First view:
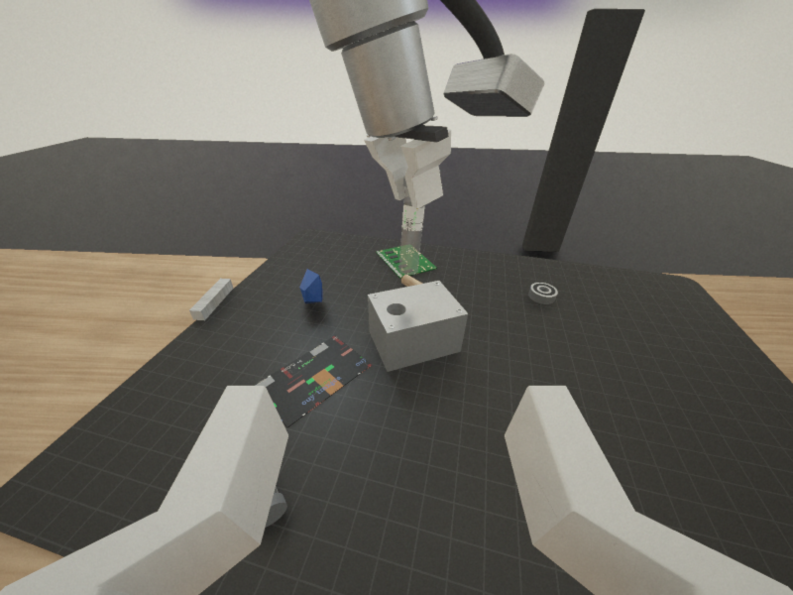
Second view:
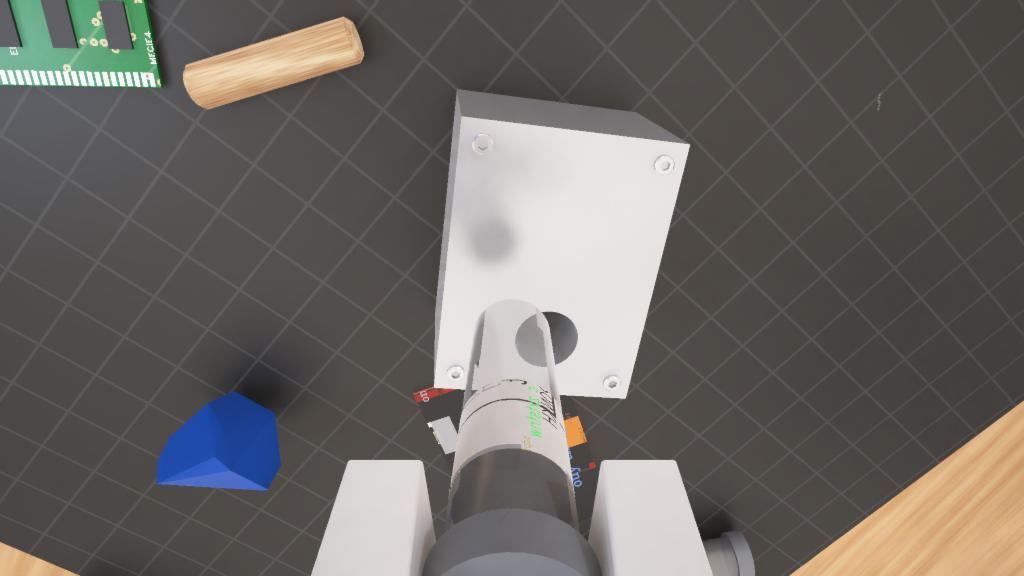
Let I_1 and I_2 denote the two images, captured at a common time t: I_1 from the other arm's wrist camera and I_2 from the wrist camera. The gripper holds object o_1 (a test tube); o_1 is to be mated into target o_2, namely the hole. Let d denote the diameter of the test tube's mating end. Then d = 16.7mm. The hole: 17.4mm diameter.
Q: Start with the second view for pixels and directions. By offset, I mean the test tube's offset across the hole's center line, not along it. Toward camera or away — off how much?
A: 20.3 mm toward the camera.
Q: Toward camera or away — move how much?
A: 20.3 mm away from the camera.
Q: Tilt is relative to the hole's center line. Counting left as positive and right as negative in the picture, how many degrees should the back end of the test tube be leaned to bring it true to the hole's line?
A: -4°
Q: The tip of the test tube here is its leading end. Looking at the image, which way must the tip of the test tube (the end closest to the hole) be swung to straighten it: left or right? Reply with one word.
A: left
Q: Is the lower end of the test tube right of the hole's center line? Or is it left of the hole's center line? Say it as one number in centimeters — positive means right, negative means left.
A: -0.78
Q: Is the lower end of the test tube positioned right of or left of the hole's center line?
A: Left
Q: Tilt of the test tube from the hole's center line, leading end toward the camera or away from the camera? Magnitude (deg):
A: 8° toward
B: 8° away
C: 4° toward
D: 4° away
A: B
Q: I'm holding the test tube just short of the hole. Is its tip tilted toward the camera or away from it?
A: Away from the camera.
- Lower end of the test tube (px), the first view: [408, 271]
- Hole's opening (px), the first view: [396, 309]
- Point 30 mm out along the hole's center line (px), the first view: [397, 280]
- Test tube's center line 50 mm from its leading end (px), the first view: [413, 213]
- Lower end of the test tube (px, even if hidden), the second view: [511, 333]
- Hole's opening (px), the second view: [546, 339]
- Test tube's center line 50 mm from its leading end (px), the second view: [511, 469]
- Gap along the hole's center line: 2.72 cm
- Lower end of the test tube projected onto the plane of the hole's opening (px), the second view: [501, 281]
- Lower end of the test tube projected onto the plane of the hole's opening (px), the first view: [407, 296]
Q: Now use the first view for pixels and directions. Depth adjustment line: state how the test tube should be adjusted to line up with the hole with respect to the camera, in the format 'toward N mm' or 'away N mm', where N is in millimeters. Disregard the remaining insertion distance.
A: toward 19.7 mm
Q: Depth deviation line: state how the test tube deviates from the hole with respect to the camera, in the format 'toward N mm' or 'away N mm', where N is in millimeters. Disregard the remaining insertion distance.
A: away 19.7 mm
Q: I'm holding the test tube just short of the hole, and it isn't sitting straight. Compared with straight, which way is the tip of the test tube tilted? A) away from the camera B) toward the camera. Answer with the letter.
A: B
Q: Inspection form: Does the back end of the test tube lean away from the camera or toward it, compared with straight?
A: The back end leans 8° away from the camera.
